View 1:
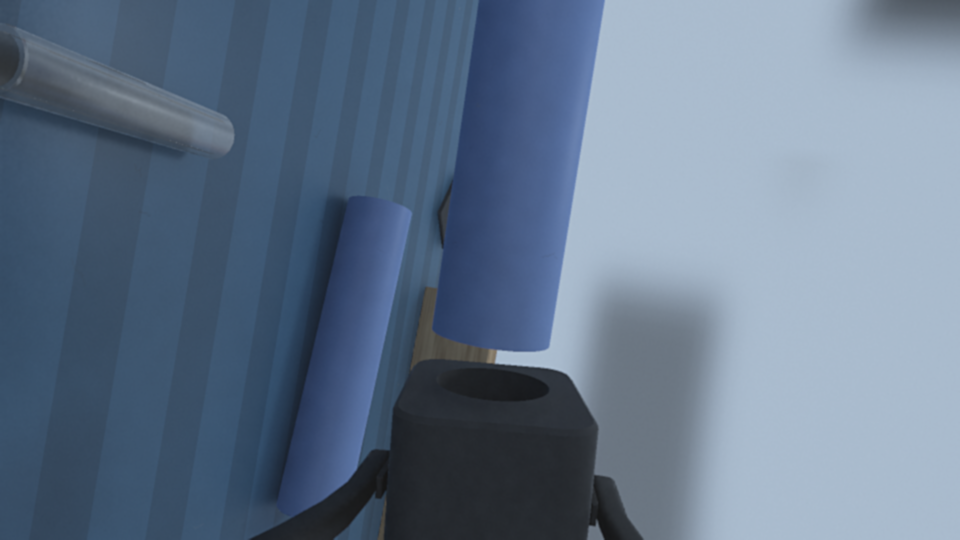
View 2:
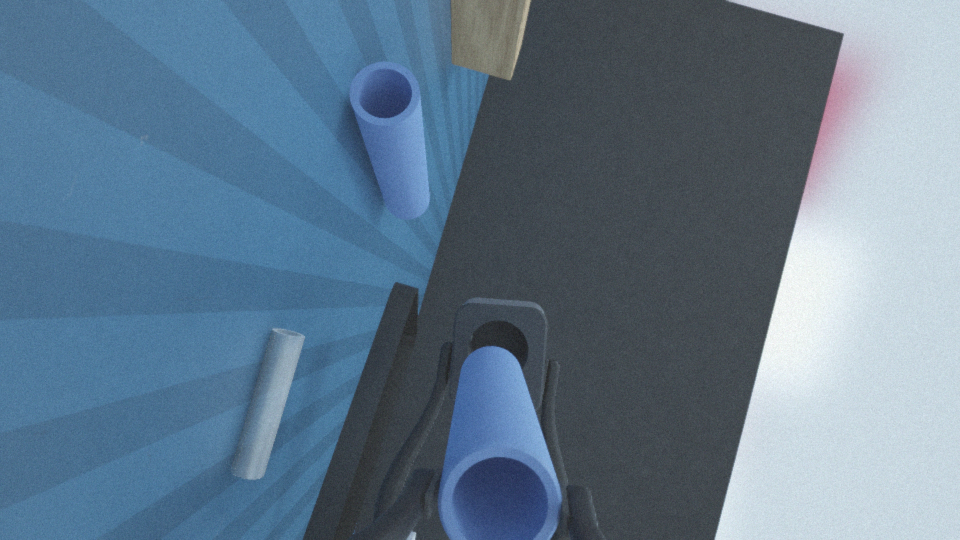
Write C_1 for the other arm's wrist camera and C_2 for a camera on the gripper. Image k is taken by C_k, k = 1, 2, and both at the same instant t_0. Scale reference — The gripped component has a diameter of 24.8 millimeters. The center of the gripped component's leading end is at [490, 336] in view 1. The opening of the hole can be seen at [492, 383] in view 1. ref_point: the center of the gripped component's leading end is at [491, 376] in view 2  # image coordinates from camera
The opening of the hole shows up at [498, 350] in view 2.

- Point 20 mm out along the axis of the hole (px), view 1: [500, 295]
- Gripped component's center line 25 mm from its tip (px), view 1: [508, 217]
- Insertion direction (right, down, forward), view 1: [-0.08, 0.99, 0.08]
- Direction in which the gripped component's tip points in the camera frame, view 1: [-0.15, 0.99, 0.08]
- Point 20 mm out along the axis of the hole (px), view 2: [496, 359]
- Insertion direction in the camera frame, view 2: [0.08, -0.03, 1.00]
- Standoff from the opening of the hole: 12.4 mm
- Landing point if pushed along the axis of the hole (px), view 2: [492, 370]
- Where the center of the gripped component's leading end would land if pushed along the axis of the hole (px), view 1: [485, 393]

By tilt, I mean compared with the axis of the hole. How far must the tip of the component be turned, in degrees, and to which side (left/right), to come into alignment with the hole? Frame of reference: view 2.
4 degrees, right

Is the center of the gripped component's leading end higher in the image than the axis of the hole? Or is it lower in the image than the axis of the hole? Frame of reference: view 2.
Lower

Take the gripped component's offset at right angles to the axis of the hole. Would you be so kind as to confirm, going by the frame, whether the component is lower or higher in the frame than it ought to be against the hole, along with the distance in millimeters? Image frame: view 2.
Lower, 8.5 mm

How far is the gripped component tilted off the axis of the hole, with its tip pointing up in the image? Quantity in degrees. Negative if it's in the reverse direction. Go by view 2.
0

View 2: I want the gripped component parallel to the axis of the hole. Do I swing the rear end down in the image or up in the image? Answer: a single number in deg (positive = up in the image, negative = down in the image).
0
